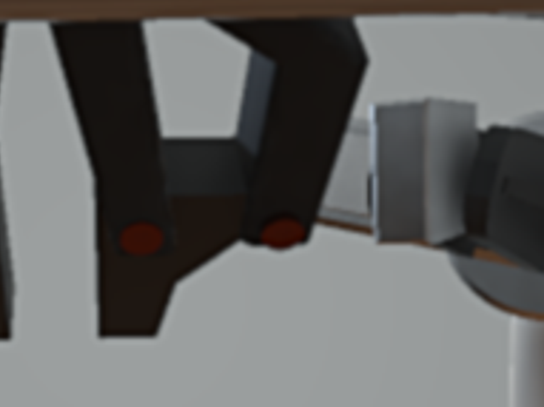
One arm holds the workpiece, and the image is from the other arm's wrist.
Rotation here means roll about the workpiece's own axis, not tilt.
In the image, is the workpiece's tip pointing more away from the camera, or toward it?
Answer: toward

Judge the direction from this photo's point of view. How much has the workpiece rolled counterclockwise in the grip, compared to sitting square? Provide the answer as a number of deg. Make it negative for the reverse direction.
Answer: 13

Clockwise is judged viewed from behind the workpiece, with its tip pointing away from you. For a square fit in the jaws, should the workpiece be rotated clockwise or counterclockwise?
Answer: counterclockwise

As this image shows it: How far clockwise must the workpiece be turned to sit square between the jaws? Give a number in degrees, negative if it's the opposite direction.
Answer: 13

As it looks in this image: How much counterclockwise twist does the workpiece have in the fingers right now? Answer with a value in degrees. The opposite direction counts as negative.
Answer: 13
